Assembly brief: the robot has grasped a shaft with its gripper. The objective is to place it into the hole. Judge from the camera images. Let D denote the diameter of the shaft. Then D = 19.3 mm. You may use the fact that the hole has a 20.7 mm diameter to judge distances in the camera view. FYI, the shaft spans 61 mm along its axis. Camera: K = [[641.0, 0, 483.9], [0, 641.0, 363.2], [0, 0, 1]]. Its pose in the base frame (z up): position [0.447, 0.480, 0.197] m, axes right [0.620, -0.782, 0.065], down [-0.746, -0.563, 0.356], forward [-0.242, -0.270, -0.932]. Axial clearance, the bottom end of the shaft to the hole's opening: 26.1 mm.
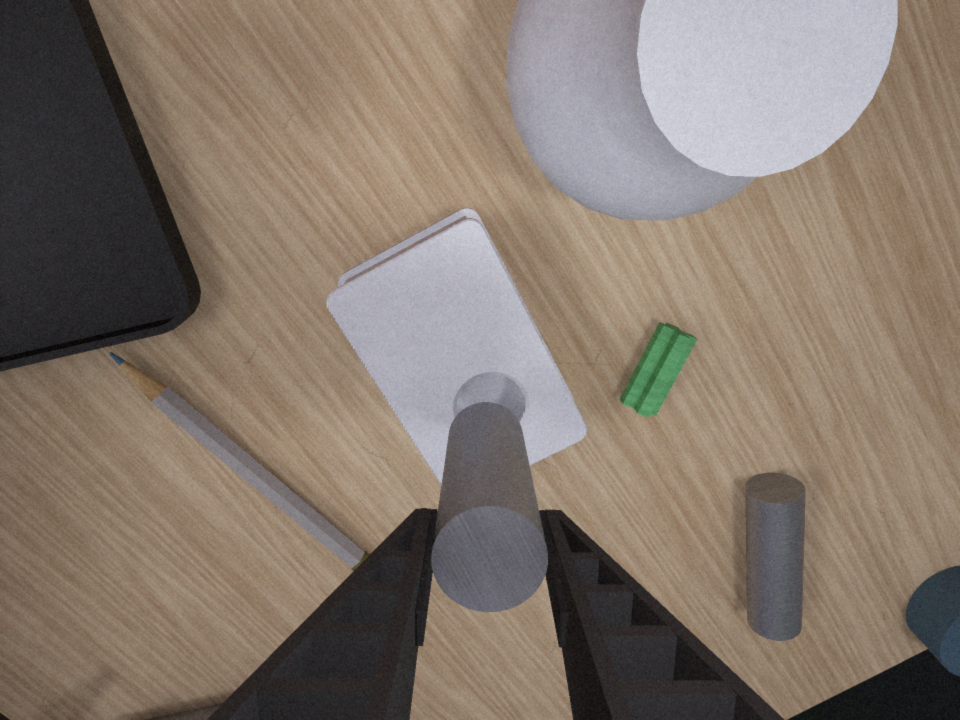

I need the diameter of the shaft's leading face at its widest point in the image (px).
75
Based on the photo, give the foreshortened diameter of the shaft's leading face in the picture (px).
71
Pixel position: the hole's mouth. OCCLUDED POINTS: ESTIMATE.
(491, 407)
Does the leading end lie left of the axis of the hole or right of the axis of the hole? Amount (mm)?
2.9 mm left
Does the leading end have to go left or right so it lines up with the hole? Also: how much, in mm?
2.9 mm right
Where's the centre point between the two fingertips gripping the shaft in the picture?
(488, 522)
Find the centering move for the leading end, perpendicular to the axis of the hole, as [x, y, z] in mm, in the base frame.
[-0.6, -4.9, 0.0]
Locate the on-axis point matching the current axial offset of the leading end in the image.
(499, 449)
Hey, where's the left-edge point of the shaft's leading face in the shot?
(448, 443)
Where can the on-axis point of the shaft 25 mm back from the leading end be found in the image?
(487, 475)
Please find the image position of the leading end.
(485, 438)
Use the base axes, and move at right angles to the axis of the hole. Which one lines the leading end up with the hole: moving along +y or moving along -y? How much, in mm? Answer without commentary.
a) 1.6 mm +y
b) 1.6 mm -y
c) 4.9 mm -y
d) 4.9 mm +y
c
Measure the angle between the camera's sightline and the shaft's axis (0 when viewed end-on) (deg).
19.2
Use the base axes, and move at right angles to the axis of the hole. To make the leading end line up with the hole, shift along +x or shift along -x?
-x
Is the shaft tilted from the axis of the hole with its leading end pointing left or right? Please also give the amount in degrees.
2.0° right
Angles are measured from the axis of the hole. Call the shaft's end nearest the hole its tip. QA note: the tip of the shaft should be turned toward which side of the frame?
Left
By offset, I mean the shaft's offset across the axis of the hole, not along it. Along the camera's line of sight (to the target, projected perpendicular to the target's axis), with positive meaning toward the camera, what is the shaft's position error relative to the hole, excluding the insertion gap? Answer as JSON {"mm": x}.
{"mm": 4.0}
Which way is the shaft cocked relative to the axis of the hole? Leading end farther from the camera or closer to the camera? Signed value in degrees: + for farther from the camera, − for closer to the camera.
+8.7
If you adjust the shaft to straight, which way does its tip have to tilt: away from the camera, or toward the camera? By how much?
Toward the camera, 8.7 degrees
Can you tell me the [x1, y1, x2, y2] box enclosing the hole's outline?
[457, 375, 525, 438]
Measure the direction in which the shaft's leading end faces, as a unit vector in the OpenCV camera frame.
[-0.01, -0.22, 0.98]
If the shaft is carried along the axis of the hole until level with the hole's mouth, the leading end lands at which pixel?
(479, 396)
